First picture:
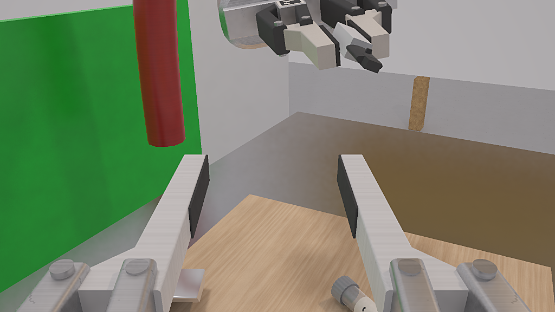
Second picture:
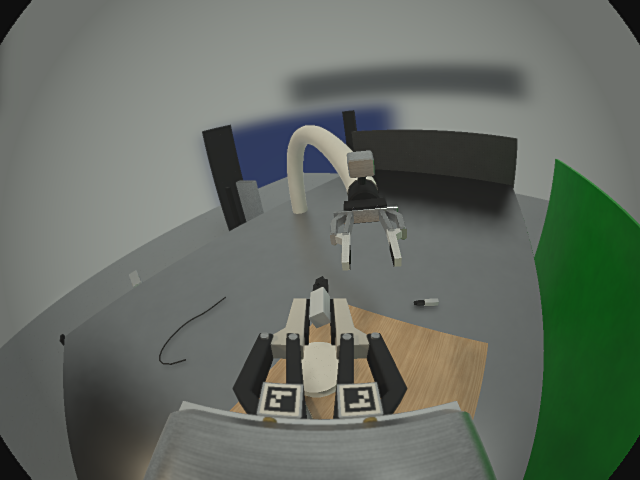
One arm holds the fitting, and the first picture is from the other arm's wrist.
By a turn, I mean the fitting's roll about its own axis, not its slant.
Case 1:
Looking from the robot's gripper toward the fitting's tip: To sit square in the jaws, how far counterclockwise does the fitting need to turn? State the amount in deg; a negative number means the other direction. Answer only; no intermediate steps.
-30

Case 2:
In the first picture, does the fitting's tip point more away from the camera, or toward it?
toward

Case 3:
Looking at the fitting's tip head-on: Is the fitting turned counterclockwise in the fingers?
no

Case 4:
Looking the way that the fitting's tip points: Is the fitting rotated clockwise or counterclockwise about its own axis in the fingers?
counterclockwise
